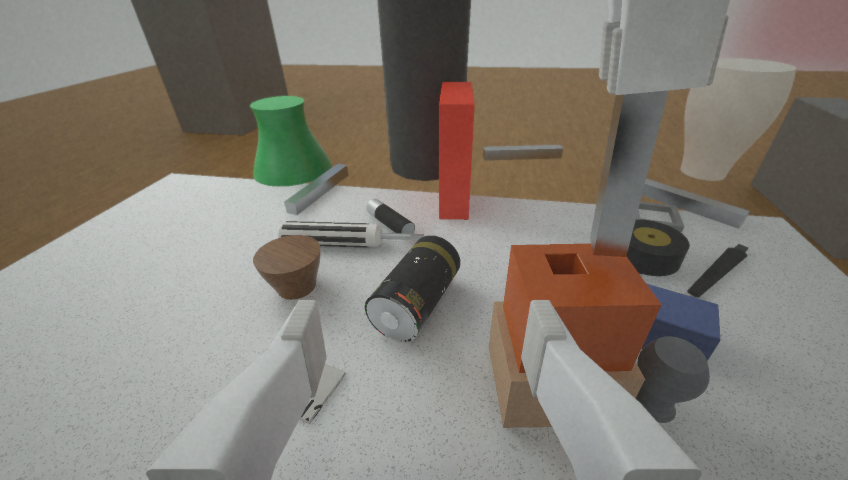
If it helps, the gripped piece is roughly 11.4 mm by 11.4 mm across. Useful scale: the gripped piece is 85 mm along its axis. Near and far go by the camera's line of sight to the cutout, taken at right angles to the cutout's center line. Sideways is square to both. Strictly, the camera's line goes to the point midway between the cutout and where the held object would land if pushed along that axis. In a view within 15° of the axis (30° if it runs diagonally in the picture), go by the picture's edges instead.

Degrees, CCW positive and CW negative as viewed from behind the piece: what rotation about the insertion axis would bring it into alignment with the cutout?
14°

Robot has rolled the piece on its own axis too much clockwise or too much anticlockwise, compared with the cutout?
clockwise

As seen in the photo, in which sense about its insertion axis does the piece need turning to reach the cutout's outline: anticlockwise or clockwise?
anticlockwise

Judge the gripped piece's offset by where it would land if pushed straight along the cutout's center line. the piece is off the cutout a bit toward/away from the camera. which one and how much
away, 7.3 mm

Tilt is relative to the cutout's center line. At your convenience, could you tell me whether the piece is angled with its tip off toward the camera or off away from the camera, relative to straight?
Away

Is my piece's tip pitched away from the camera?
Yes.

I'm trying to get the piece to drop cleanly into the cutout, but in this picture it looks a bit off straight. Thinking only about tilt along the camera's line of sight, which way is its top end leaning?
Toward the camera

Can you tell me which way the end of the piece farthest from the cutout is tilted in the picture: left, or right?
Left

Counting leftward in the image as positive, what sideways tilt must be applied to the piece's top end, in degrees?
-4°

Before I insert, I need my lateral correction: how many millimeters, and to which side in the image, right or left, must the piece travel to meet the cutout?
13.0 mm, left
